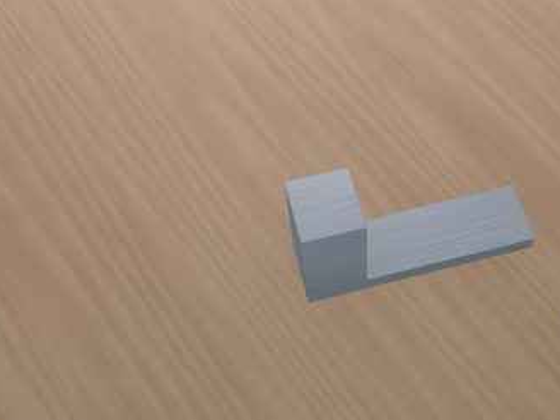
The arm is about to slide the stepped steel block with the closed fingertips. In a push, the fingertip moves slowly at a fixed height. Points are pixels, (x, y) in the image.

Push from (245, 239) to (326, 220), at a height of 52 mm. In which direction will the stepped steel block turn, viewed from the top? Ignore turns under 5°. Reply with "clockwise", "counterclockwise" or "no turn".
no turn
